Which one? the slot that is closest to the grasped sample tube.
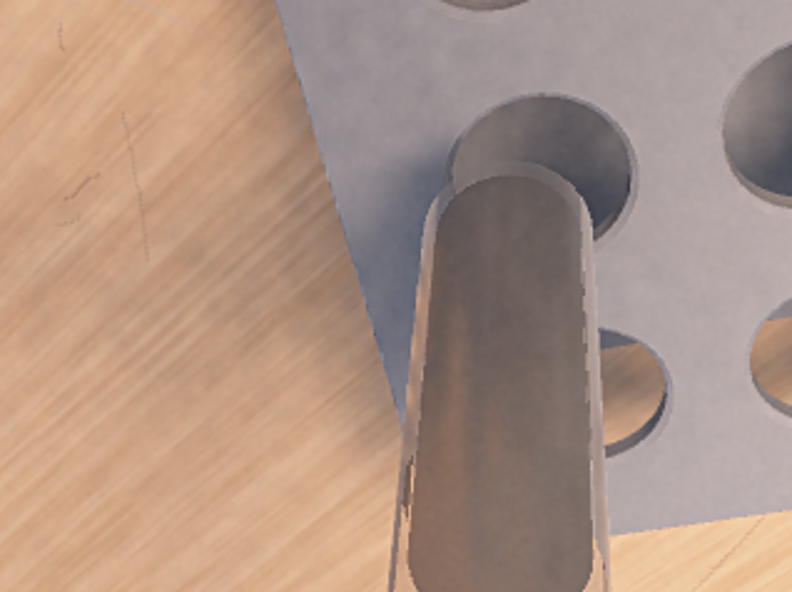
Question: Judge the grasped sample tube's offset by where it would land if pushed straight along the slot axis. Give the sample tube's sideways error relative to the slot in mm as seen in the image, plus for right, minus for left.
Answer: -4.3 mm

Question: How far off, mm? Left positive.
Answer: 4.3 mm

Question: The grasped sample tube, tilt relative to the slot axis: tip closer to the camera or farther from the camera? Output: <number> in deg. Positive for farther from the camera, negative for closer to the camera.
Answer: 3

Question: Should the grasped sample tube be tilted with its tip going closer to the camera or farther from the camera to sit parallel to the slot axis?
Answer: Closer

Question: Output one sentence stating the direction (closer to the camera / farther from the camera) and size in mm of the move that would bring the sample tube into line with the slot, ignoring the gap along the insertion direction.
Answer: Move it 3.5 mm farther from the camera.

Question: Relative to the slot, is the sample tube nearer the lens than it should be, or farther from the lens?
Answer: Nearer

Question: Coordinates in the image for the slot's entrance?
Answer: (540, 184)

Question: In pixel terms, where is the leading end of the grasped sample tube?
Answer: (507, 235)

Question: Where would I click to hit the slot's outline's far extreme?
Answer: (538, 263)

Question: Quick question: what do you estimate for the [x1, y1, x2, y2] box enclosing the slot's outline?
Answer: [451, 100, 631, 262]

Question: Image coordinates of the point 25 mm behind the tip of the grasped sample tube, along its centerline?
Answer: (505, 336)

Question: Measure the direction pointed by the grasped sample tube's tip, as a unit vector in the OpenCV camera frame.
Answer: [0.08, -0.67, 0.74]

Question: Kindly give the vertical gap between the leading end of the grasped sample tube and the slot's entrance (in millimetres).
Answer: 19.4

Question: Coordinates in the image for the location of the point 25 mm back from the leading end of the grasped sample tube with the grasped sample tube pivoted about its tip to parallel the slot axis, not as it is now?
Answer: (504, 345)

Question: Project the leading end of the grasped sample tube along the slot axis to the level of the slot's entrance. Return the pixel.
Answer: (509, 162)

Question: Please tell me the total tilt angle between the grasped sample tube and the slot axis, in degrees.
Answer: 3
